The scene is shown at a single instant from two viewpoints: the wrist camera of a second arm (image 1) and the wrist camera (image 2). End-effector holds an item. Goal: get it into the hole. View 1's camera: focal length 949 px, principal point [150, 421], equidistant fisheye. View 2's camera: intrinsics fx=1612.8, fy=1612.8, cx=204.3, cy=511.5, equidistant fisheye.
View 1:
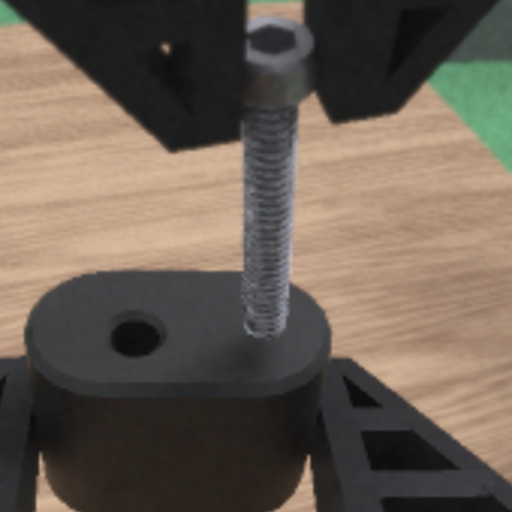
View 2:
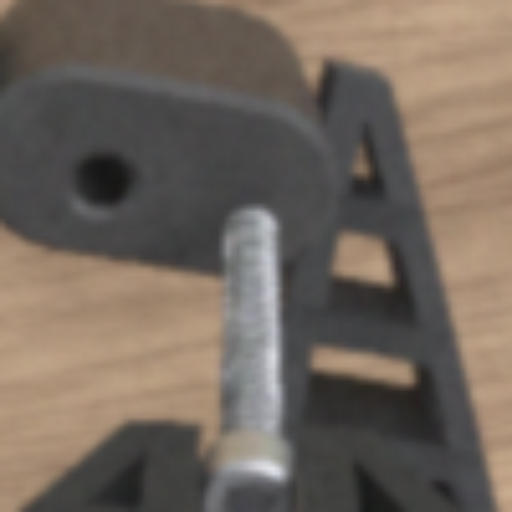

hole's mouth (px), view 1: [134, 333]
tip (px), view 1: [264, 323]
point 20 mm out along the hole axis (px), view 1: [131, 157]
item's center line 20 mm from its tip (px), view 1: [269, 163]
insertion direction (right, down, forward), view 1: [0.00, 0.60, 0.80]
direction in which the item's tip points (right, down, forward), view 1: [0.08, 0.50, 0.86]
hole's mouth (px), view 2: [103, 185]
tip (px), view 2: [251, 229]
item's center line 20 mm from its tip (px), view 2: [249, 389]
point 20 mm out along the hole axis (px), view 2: [109, 313]
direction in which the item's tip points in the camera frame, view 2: [0.03, -0.67, 0.74]
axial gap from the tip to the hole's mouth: 2 mm
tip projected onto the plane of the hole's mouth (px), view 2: [248, 218]
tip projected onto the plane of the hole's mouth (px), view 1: [262, 338]
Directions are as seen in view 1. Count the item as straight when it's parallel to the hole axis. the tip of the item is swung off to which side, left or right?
right
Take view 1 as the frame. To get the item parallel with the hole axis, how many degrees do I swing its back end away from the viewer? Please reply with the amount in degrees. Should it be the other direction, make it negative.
7.3
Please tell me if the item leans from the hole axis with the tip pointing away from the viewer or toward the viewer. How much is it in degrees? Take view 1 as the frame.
7.3 deg away
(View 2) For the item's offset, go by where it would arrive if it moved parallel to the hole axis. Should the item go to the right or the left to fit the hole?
It should go to the left.
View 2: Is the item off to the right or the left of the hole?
It's off to the right.
